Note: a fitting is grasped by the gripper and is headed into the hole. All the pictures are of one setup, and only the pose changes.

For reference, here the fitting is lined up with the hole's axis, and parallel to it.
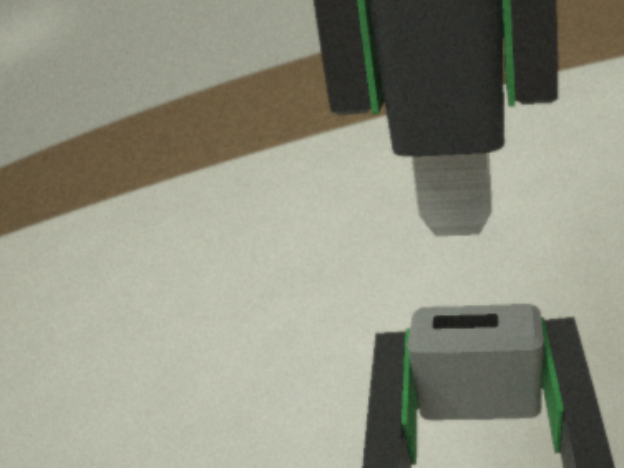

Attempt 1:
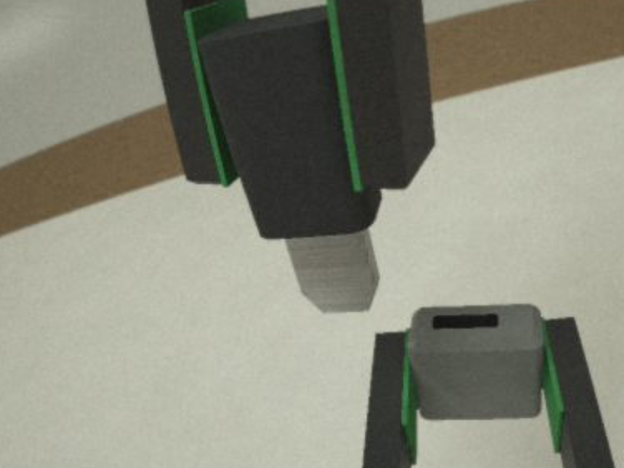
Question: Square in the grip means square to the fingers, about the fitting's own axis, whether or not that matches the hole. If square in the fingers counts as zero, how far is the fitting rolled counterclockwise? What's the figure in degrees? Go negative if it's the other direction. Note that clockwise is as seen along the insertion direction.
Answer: +10
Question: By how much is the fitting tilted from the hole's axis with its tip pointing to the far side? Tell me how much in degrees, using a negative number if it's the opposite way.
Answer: -1
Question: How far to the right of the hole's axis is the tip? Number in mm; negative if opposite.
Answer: -24.0
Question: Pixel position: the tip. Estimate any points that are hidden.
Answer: (346, 307)
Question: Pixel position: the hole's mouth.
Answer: (465, 321)
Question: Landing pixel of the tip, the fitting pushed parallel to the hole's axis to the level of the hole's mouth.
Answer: (363, 376)
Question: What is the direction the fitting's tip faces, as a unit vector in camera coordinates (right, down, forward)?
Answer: [0.12, 0.87, 0.47]

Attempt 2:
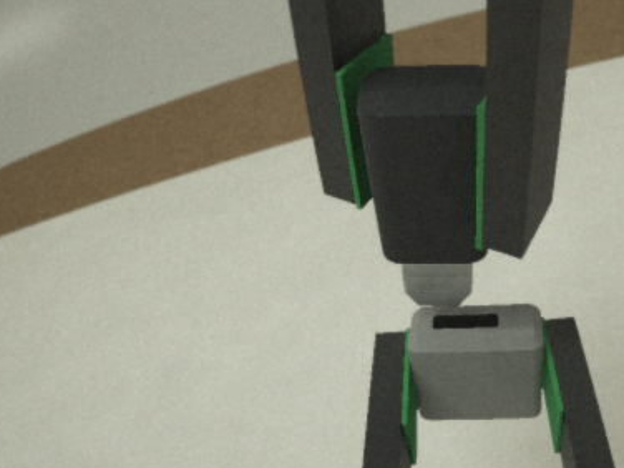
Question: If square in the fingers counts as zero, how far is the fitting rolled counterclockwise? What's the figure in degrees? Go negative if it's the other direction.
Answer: +25
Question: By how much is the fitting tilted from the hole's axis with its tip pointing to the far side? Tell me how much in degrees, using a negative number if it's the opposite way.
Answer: +13
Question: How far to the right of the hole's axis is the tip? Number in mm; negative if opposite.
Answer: -5.4
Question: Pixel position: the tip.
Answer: (439, 301)
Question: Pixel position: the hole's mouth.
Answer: (465, 321)
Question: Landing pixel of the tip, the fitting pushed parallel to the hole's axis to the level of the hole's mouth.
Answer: (441, 319)
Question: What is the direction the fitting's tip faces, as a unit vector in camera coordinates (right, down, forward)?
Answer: [0.02, 0.75, 0.66]

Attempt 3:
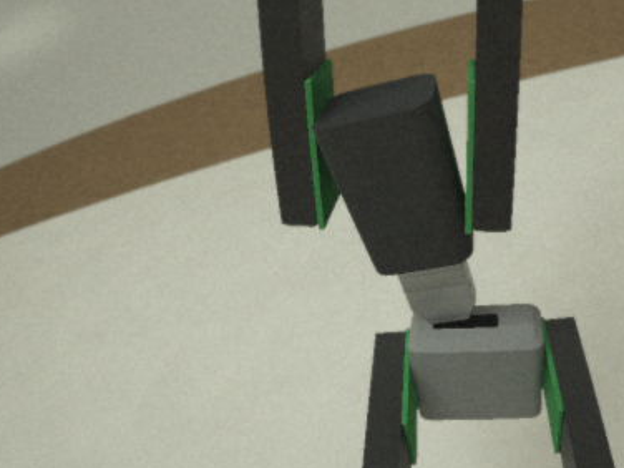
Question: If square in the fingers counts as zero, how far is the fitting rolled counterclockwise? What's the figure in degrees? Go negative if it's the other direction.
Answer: 0
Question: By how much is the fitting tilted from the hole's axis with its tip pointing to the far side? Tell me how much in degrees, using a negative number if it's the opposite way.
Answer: +3
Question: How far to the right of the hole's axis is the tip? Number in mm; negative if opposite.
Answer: -3.4
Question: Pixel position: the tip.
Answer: (449, 317)
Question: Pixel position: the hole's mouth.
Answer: (465, 321)
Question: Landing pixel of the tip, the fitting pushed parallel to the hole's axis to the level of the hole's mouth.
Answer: (450, 320)
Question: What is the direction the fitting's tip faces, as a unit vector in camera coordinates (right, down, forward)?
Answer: [0.25, 0.82, 0.52]

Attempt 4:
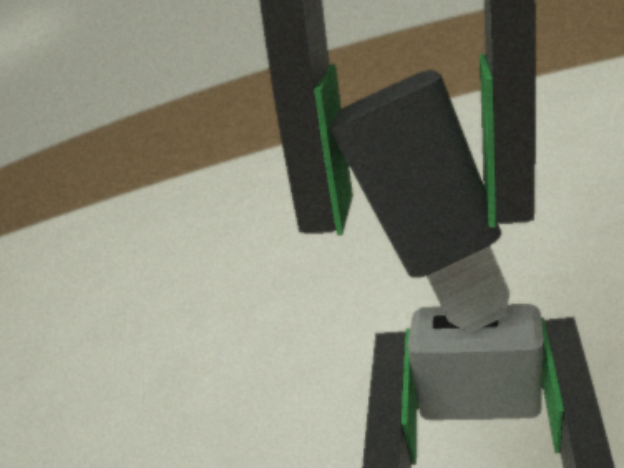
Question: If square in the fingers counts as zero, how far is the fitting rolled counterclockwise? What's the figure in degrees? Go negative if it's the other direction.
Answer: +12
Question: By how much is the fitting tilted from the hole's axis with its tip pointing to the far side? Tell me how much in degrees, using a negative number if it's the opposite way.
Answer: -5
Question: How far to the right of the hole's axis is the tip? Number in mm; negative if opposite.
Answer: +4.7
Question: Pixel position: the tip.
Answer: (486, 321)
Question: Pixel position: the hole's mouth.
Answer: (465, 321)
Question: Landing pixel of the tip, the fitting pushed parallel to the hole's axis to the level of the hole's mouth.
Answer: (486, 327)
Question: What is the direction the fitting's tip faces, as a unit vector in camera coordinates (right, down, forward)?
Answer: [0.37, 0.85, 0.38]

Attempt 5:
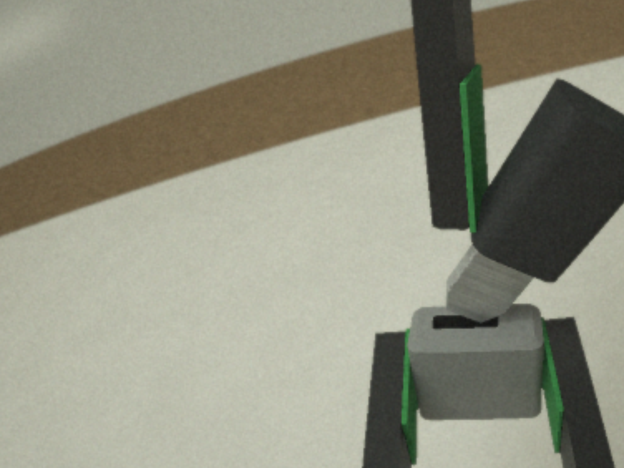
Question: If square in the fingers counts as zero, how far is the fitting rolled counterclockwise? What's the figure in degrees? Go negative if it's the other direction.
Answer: +16
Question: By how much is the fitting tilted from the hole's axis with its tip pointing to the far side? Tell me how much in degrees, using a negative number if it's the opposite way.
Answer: +5
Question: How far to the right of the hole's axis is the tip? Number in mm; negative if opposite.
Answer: -0.1
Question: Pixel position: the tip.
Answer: (464, 312)
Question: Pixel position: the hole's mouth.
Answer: (465, 321)
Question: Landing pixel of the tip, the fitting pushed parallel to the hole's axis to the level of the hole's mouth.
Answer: (464, 321)
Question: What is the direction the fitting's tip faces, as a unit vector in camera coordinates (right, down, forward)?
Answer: [-0.48, 0.74, 0.47]

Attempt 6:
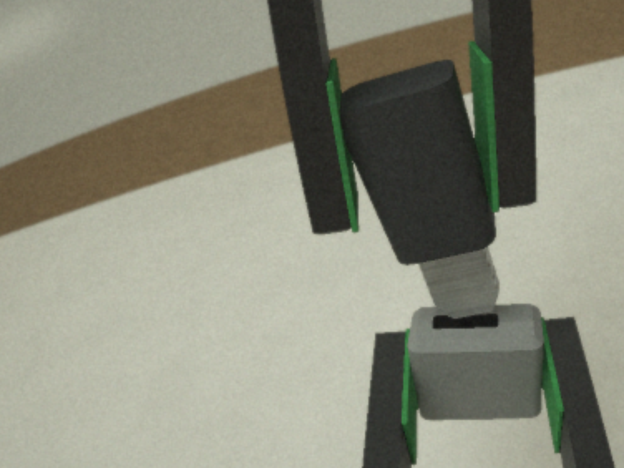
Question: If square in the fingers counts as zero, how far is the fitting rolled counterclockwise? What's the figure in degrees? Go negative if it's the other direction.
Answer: -11
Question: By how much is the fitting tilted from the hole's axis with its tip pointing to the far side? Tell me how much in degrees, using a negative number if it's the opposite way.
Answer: 0
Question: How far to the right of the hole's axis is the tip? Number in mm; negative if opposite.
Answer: +2.0
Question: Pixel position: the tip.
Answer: (473, 311)
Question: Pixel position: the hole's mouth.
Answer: (465, 321)
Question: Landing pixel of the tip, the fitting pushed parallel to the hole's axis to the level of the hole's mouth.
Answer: (473, 321)
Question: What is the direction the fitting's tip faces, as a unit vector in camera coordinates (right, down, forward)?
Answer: [0.28, 0.84, 0.47]

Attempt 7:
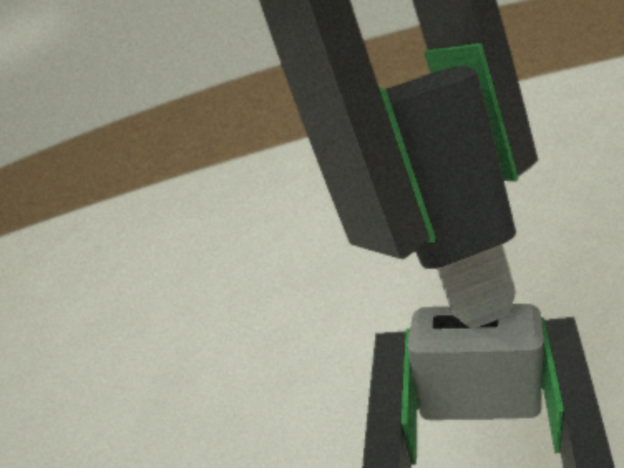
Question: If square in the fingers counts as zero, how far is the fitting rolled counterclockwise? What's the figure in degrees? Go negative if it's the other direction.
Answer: -32
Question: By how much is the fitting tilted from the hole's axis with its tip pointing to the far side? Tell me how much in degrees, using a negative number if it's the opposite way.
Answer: -6
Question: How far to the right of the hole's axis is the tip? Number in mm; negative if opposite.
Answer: +5.5
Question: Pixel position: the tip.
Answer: (489, 318)
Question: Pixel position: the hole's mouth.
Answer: (465, 321)
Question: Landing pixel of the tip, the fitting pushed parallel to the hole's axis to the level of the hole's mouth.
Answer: (489, 322)
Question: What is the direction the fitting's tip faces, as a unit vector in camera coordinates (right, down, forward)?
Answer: [0.28, 0.88, 0.38]
